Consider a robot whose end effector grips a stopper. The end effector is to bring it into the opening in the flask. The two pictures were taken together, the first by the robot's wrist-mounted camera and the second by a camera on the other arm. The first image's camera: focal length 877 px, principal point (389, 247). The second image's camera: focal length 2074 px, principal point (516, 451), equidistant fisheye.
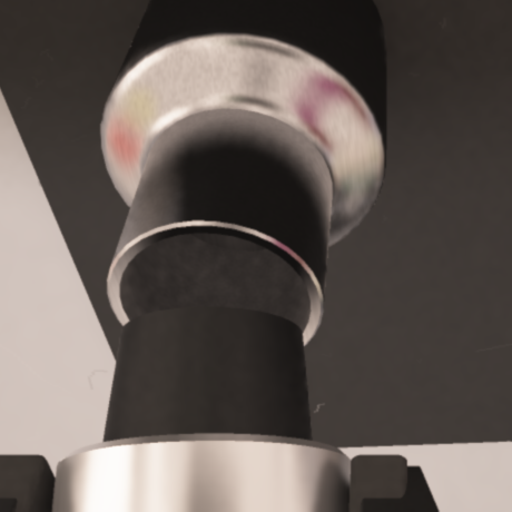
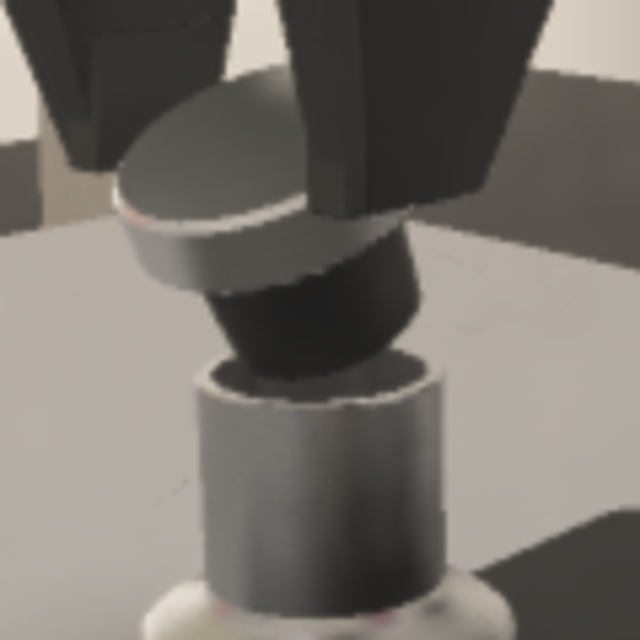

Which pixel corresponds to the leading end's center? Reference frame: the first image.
(213, 335)
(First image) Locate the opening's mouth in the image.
(216, 303)
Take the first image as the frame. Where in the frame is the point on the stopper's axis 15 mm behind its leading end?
(209, 445)
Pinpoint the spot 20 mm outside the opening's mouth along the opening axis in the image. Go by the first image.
(193, 417)
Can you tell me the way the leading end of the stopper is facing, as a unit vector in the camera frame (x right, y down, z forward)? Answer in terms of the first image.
[-0.04, -0.92, 0.39]
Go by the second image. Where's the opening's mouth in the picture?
(319, 370)
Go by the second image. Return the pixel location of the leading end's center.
(326, 318)
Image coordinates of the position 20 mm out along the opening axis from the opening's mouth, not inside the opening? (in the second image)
(315, 213)
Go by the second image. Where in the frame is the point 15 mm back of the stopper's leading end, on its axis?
(289, 219)
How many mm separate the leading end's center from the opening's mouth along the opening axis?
6.7 mm
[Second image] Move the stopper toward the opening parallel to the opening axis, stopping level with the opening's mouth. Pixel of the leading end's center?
(327, 370)
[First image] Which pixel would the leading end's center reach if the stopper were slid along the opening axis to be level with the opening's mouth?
(220, 300)
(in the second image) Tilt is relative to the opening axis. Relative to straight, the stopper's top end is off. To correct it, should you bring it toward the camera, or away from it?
away
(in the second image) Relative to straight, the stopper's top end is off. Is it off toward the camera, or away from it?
toward
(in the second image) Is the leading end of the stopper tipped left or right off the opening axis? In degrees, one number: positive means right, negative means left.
+16
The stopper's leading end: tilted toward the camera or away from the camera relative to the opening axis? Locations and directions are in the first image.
Toward
